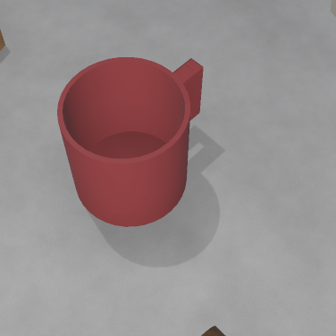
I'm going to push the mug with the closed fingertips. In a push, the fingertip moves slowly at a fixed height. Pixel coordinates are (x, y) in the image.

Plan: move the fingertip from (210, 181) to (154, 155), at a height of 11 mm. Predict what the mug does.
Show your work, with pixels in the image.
In the image, it goes mostly left.
The center of mass is at (134, 145). Projected to the push's height, it's at (135, 164).
The push's line passes above the center of mass.
Pushing left, above the center of mass, turns it counterclockwise.
Answer: It slides, and turns counterclockwise by about 10° (seen from above).
